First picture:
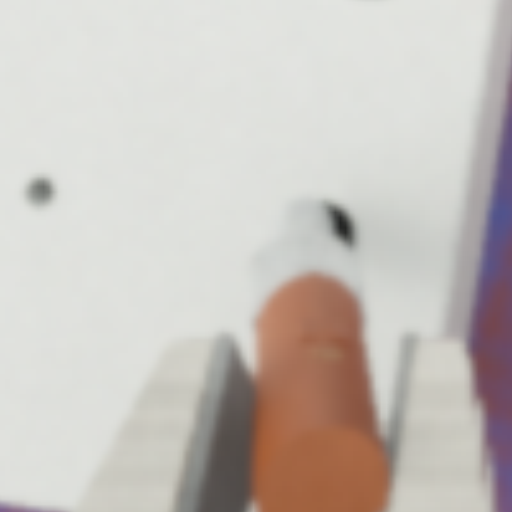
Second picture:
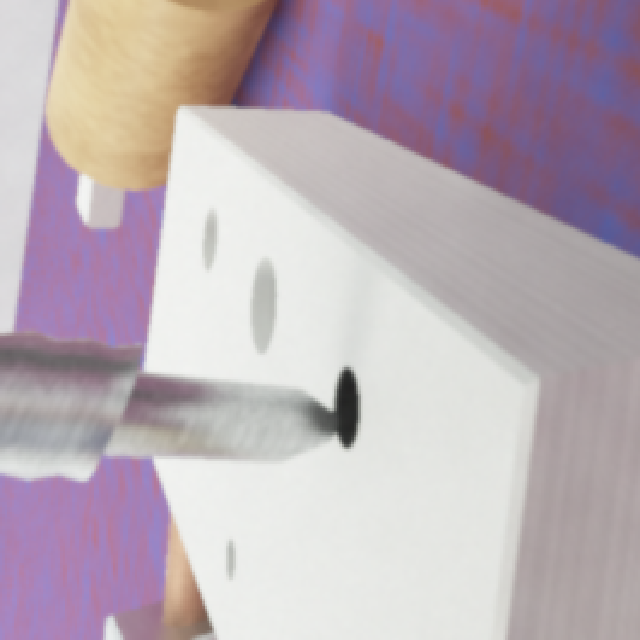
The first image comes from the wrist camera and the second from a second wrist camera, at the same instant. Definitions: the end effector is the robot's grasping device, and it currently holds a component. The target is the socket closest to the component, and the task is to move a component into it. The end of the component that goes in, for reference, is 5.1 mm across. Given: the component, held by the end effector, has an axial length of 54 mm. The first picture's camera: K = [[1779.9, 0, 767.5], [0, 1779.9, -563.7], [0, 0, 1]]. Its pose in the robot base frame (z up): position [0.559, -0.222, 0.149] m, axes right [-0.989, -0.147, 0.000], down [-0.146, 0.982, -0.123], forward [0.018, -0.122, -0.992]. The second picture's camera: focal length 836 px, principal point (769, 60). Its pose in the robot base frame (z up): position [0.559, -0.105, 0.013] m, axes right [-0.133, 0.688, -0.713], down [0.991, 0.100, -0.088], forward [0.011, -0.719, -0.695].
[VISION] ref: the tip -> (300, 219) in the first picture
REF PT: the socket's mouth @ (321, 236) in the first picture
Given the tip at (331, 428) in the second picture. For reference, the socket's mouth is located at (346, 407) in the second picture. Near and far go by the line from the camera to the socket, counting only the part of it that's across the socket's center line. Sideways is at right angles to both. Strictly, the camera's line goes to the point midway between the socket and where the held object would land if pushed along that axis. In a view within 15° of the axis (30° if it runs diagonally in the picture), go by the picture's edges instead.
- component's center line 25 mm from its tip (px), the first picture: (308, 319)
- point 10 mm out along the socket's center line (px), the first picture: (290, 277)
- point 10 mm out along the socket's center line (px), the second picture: (184, 438)
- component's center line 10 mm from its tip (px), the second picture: (179, 416)
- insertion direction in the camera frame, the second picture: [0.71, 0.09, 0.70]
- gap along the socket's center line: 0.4 mm
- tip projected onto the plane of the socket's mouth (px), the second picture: (337, 427)
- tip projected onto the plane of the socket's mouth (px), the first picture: (301, 217)
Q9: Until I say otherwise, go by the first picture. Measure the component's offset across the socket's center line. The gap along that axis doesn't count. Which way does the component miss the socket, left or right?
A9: left
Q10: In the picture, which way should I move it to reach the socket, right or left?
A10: right
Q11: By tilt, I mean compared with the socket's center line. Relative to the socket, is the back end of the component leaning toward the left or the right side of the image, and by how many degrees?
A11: Toward the right side, 15.9 degrees
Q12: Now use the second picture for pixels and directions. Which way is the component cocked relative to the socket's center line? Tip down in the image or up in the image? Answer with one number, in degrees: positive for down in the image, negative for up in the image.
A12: 15.4
